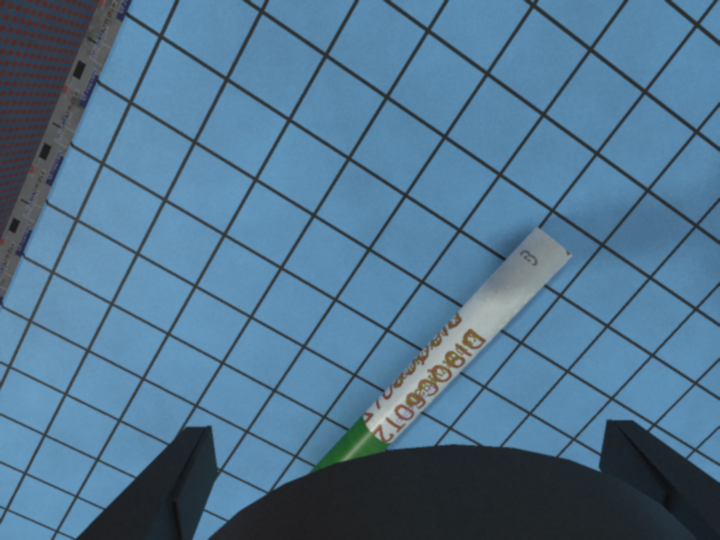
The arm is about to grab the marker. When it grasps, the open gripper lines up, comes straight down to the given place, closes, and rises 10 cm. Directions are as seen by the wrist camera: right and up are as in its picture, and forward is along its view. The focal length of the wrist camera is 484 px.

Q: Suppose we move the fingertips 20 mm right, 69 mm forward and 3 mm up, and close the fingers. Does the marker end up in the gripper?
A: No.

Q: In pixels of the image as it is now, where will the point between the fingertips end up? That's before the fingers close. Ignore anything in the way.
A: (441, 370)

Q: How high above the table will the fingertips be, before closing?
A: 14 mm

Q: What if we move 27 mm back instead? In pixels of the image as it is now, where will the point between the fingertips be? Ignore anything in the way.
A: (423, 502)

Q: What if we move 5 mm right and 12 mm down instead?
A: (429, 495)
